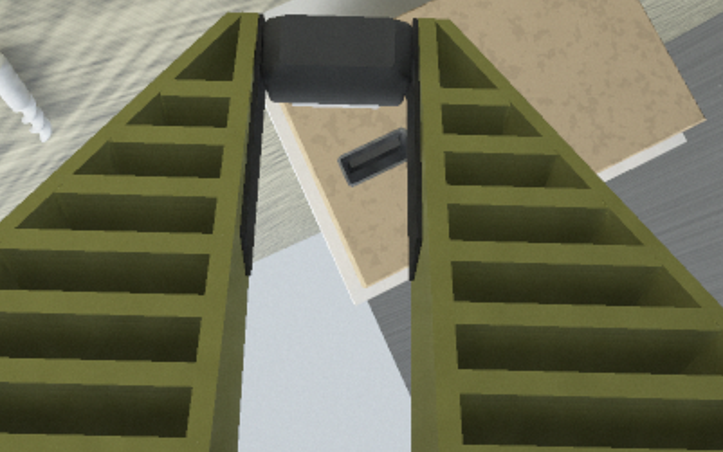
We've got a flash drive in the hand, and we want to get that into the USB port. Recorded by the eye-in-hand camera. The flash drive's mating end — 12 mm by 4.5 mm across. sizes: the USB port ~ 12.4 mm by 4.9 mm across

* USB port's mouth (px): [377, 156]
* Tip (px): [336, 91]
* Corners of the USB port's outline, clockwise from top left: [339, 159], [402, 129], [414, 154], [351, 184]
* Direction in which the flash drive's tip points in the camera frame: [-0.03, 0.29, 0.96]
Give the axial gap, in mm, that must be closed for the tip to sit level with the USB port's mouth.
Can't tell exactly when looking along the axis: probably 34 to 53 mm. A look from the side would help.
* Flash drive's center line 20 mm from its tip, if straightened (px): [337, 63]
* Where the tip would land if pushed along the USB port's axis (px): [334, 131]
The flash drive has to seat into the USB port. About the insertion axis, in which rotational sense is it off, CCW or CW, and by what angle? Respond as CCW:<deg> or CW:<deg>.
CW:27
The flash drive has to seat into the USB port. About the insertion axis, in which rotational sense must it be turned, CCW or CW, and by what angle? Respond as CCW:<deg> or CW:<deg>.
CCW:27
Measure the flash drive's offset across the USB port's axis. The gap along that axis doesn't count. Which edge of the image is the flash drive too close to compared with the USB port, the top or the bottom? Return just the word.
top
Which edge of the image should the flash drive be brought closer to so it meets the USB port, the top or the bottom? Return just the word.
bottom
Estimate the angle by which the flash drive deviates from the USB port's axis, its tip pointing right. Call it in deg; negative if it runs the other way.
0
